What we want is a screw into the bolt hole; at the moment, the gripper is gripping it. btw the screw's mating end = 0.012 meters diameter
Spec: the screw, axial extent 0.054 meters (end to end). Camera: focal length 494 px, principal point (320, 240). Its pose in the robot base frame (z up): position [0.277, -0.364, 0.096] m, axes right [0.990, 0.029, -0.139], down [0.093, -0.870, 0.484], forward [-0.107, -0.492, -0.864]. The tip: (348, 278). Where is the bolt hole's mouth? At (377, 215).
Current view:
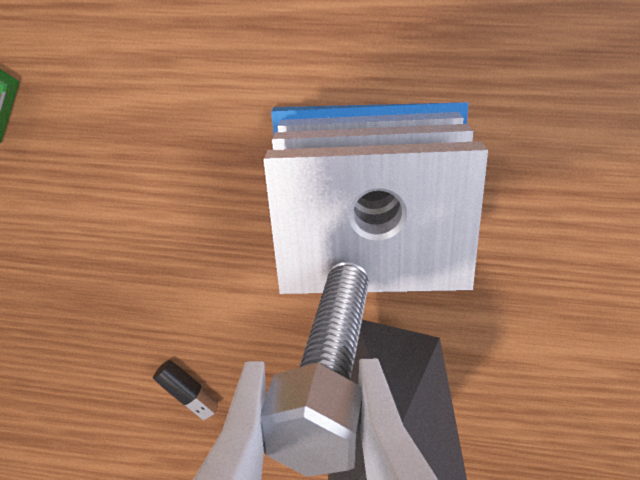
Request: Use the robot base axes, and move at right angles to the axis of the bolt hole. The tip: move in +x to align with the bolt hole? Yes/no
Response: Yes
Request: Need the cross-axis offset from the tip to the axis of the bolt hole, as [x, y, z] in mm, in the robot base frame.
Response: [6.6, 19.0, -0.8]
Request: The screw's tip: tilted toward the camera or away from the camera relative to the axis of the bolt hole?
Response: Toward
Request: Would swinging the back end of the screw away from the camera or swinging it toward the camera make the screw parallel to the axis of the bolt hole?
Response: Toward
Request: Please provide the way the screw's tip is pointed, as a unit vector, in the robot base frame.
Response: [0.06, 0.07, -1.00]
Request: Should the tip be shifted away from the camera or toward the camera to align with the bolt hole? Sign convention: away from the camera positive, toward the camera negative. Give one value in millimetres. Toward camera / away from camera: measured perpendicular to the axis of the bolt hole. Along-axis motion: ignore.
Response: -18.1
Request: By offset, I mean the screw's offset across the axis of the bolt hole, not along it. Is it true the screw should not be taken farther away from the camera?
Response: Yes
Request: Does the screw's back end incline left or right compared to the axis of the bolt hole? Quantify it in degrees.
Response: Left, 9°
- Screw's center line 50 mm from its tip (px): (310, 430)
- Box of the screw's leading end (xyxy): [328, 261, 369, 294]
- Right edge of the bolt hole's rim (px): (402, 213)
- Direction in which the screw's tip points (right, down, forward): [0.20, -0.54, 0.82]
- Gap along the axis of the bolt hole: 2.3 mm
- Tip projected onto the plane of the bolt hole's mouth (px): (348, 273)
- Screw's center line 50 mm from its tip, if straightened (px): (349, 422)
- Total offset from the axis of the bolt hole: 20.1 mm
